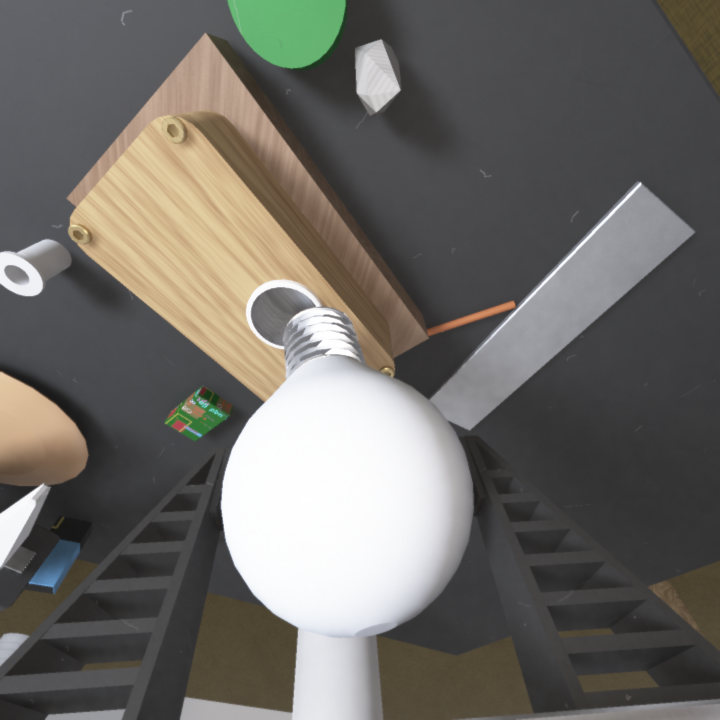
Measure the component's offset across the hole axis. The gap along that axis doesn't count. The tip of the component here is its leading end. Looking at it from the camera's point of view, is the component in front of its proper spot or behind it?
front
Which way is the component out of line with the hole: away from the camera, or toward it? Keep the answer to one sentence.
It is out of line toward the camera.
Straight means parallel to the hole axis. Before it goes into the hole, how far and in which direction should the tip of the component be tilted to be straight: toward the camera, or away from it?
3° away from the camera
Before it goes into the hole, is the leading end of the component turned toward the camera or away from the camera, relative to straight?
toward
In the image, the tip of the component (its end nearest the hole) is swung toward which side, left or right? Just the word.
left
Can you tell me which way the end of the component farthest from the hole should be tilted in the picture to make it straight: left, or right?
Left
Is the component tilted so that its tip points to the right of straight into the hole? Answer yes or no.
no
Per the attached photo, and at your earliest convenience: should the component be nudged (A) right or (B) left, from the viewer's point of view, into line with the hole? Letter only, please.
B
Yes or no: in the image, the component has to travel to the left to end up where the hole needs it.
Yes
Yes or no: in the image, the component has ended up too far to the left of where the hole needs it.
No
